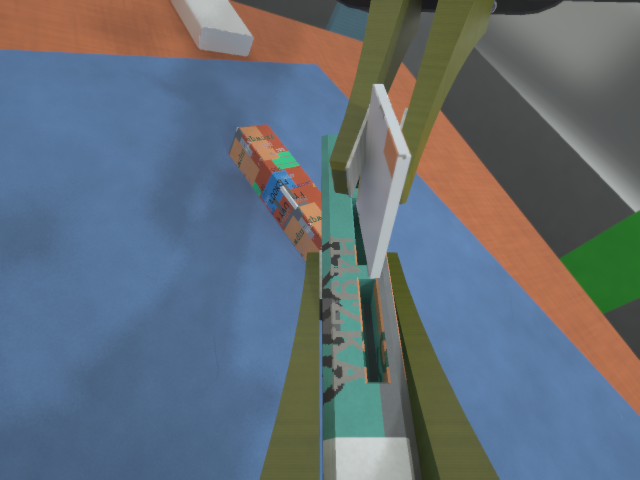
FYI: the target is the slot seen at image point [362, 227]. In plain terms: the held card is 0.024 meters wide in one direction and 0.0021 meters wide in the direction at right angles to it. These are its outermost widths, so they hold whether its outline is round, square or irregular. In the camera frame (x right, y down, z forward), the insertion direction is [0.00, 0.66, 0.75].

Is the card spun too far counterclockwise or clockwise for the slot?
Counterclockwise

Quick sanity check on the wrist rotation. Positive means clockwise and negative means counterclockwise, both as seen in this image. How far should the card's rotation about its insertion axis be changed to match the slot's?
3.5°

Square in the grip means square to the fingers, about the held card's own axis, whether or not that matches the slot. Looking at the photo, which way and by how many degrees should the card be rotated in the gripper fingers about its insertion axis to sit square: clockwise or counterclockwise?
clockwise, 23.3°

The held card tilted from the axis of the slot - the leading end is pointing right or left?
Left

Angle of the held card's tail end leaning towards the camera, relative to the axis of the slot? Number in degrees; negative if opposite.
-0.9

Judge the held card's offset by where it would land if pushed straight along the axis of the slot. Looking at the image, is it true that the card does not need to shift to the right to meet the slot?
Yes

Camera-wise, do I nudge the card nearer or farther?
farther
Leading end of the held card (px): (366, 238)
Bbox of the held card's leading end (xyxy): [355, 204, 379, 278]
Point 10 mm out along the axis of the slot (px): (365, 201)
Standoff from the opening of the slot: 10.8 mm
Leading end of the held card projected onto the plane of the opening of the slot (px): (362, 265)
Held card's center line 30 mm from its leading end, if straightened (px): (383, 126)
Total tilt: 1.8°
